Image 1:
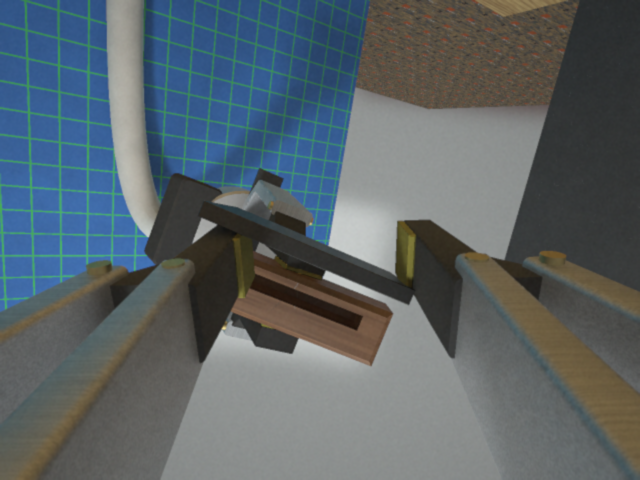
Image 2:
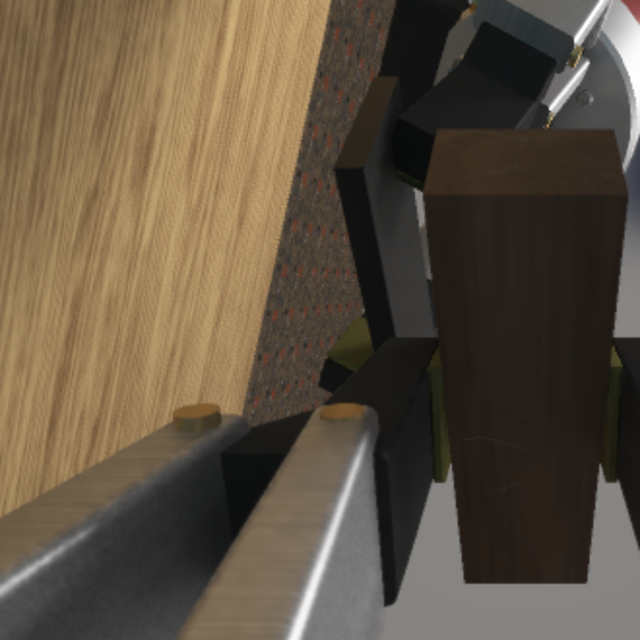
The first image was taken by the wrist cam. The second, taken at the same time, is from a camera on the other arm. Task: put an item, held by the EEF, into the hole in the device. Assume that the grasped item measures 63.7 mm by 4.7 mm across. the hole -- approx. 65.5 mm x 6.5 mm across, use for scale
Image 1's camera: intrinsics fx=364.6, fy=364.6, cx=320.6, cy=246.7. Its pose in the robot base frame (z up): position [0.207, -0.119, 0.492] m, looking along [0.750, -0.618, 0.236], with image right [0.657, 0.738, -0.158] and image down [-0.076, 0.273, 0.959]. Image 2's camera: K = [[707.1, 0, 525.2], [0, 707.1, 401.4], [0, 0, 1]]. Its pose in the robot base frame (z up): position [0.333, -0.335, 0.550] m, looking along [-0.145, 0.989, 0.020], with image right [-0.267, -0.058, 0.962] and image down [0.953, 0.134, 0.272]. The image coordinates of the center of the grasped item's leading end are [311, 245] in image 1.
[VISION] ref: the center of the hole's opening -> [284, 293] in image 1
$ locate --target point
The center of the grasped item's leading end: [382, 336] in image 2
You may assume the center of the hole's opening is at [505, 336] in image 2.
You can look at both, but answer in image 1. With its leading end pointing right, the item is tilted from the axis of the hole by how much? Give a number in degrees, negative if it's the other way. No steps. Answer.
0
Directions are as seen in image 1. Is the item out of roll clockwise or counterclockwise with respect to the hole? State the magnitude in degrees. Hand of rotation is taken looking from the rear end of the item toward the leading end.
Clockwise, 1 deg
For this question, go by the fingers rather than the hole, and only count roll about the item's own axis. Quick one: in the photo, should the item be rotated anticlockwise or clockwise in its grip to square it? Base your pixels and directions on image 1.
It should be rotated anticlockwise in its grip.
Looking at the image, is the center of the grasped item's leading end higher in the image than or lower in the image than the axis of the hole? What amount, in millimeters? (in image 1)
Higher, 19.5 mm
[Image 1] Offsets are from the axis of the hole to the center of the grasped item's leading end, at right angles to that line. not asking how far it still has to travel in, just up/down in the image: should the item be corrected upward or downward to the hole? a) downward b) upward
a
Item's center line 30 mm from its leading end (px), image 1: [308, 251]
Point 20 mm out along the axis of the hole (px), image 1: [277, 304]
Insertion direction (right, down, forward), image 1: [0.01, -0.06, 1.00]
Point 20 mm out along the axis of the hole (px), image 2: [507, 272]
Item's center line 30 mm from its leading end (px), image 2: [403, 248]
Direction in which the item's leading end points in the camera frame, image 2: [0.00, 0.69, -0.73]
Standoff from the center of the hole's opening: 4.1 mm
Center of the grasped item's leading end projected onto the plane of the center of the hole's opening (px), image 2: [379, 350]
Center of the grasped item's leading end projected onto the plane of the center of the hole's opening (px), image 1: [312, 244]
